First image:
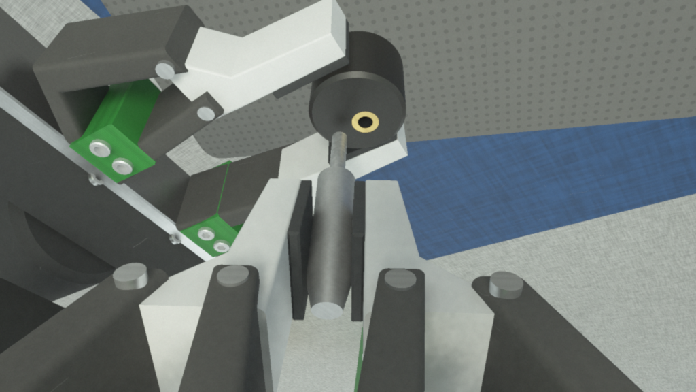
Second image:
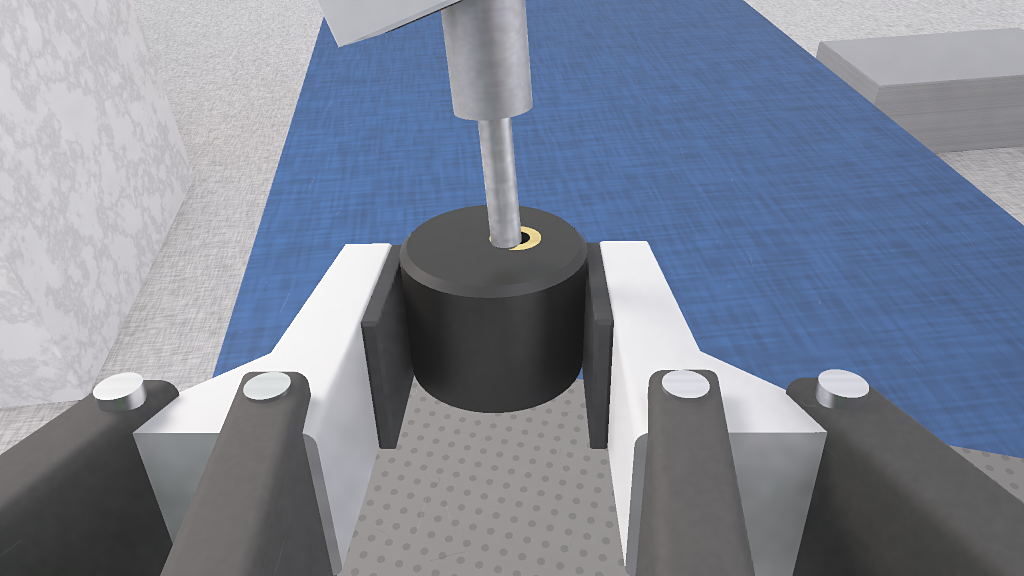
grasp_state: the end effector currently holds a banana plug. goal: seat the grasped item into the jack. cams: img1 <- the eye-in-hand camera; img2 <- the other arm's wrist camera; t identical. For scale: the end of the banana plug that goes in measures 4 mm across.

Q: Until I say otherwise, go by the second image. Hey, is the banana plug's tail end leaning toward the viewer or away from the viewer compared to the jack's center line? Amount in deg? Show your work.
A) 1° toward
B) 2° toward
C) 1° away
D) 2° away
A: Tip at [506, 245]
20 mm back along its center line: [491, 91]
If it were straight, that would be at [503, 93]
The difference has a component of 2.1 px away from the viewer
At about 2.5 px/mm, that's 2.1 / 2.5 = 0.8 mm
Its tail end leans asin(0.8 / 20) = 2° that way, so its tip points toward the viewer
Answer: D
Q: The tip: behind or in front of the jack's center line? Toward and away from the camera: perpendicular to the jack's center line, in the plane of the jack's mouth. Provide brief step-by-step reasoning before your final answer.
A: The second image: tip at [506, 245], jack at [515, 238]
The first image: tip at [339, 136], jack at [365, 122]
Let g be the gap along the axis, d the offset away from the second image's camera, and s the offset to the right in the second image
s ≈ -1.2 mm
In the second image it looks -0.9 mm out along the axis: 0.89 g + 0.46 d = -0.9
In the first image it looks -6.9 mm across the axis (right is positive): 0.86 d + 0.51 s = -6.9
Solving: g = 2.8 mm, d = -7.3 mm
Answer: in front
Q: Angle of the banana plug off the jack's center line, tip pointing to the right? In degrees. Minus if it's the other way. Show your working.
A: Tip at [506, 245]
20 mm back along its center line: [491, 91]
If it were straight, that would be at [503, 93]
The difference has a component of 11.6 px to the left
At about 8.59 px/mm, that's 11.6 / 8.59 = 1.4 mm
Its tail end leans asin(1.4 / 20) = 4° that way, so its tip points to the right
Answer: +4
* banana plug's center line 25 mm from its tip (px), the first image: [335, 200]
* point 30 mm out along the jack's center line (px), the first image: [363, 206]
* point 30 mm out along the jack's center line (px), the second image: [511, 14]
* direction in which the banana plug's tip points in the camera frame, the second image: [0.09, 0.87, 0.49]
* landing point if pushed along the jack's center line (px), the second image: [507, 263]
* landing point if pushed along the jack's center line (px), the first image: [340, 129]
